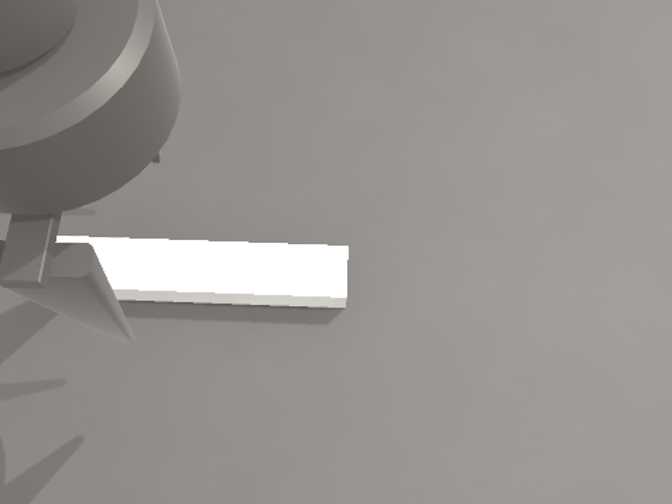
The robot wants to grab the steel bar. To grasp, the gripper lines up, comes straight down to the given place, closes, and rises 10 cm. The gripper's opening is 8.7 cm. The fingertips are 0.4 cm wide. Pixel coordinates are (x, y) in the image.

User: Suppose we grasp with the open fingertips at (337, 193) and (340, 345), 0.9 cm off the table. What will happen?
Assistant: It swings in the fingers, since they grip too far from its center of mass.
